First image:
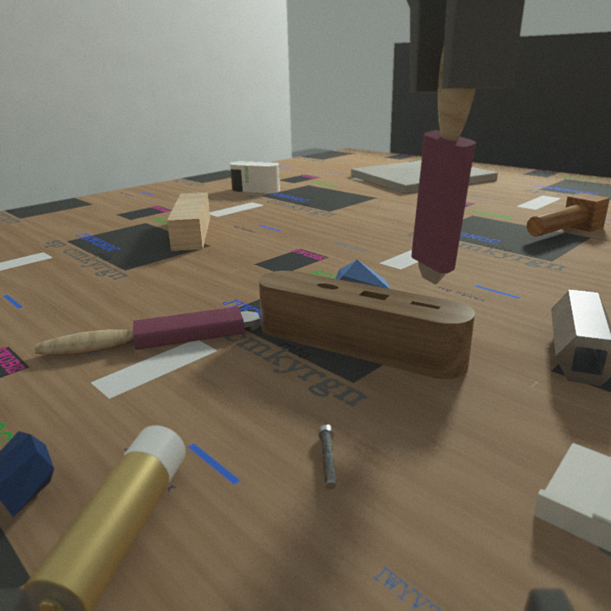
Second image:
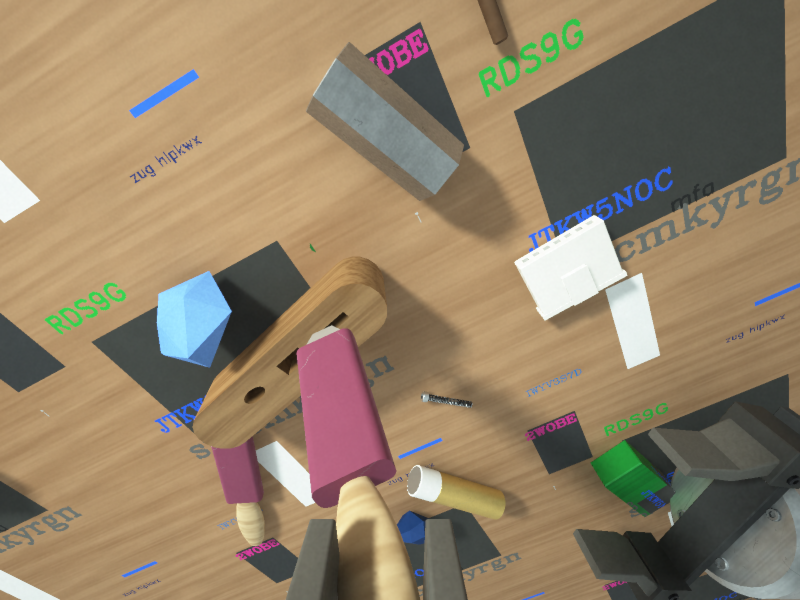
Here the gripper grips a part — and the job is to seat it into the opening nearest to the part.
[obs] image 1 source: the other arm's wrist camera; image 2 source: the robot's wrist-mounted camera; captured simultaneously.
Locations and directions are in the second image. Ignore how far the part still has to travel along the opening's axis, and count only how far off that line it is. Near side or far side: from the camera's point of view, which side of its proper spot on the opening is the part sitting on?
Near side
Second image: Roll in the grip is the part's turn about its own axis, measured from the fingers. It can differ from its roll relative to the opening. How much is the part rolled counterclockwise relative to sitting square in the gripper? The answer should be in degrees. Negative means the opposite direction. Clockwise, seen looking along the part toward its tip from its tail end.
19
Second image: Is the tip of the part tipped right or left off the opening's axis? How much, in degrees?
Left, 11 degrees
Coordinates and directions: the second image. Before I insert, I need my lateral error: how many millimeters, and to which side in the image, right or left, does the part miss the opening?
3.2 mm, left
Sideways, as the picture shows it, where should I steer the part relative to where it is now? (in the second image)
Further right
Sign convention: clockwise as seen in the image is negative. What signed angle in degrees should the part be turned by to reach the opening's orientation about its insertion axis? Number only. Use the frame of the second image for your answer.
23
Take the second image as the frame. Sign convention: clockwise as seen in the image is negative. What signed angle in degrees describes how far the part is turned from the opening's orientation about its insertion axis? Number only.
-23
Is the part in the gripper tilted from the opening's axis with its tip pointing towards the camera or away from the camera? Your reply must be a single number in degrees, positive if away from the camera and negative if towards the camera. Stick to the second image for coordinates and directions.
-1
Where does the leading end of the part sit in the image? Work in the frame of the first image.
(430, 280)
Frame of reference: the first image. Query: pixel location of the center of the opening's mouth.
(425, 305)
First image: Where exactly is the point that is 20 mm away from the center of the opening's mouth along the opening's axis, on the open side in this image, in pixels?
(428, 253)
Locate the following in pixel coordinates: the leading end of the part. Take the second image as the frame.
(323, 331)
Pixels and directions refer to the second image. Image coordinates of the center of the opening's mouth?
(334, 324)
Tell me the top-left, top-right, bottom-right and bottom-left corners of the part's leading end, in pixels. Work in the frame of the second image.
(312, 334), (331, 325), (333, 328), (314, 337)
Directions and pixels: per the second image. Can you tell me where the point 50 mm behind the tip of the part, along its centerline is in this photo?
(352, 471)
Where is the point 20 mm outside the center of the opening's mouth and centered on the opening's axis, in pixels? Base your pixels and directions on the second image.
(330, 361)
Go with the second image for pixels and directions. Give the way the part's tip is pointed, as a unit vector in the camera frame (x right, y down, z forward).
[-0.28, -0.51, 0.81]
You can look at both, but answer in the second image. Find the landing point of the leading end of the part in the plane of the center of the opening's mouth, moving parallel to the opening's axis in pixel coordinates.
(325, 317)
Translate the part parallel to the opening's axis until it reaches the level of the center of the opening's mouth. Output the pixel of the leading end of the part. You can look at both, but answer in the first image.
(428, 301)
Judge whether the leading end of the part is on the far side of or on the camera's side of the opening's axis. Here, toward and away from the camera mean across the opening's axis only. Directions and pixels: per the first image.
Far side
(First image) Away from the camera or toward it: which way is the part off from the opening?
away
